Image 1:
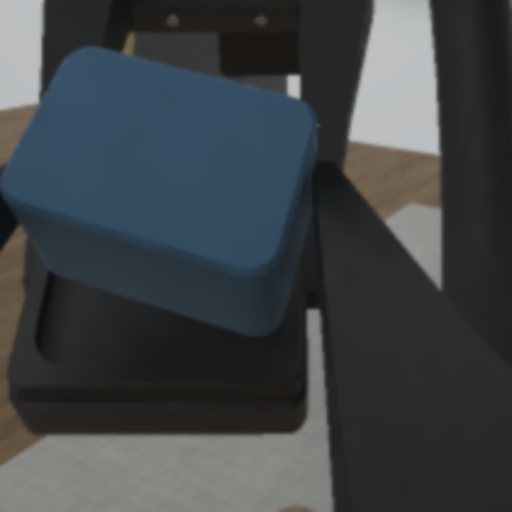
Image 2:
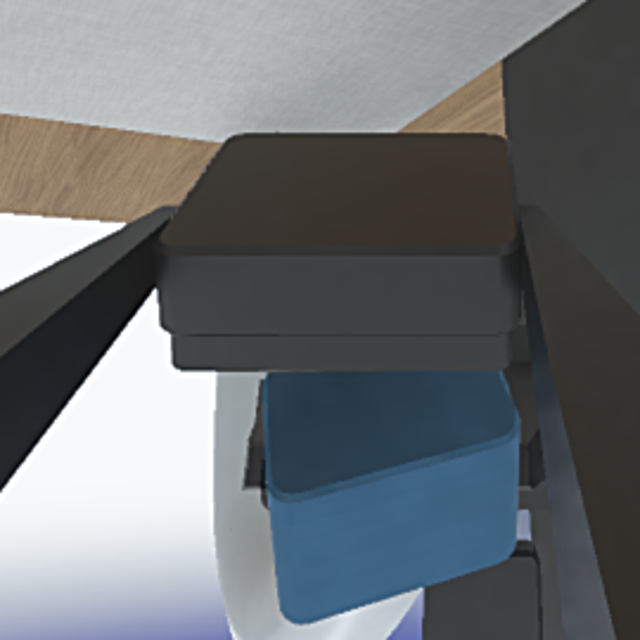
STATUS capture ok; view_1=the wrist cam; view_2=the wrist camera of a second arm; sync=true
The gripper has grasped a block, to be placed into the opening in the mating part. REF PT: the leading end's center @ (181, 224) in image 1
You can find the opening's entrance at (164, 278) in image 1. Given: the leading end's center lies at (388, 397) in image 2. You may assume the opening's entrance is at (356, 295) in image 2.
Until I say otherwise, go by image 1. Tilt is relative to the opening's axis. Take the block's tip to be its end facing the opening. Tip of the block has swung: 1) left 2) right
2
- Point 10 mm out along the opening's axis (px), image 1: (159, 256)
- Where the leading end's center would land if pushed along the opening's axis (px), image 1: (191, 278)

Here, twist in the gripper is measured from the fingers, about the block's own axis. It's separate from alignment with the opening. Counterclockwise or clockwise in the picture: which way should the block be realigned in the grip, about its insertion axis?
counterclockwise

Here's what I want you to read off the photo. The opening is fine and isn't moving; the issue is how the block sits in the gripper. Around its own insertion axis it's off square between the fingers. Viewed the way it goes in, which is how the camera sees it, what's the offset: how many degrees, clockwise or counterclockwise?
16 degrees clockwise
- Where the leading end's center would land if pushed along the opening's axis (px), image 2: (386, 295)
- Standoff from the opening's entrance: 22.9 mm

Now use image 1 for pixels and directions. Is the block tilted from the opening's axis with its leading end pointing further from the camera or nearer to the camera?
Further

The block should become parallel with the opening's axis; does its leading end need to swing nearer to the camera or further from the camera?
Nearer
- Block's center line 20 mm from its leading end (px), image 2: (390, 471)

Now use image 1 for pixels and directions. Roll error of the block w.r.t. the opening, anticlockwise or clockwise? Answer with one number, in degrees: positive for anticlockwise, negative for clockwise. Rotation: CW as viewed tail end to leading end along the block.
-16
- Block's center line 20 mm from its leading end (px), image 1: (170, 181)

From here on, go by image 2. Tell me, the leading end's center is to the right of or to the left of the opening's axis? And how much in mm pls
Right, 5.7 mm

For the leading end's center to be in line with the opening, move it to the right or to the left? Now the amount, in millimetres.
Left, 5.7 mm
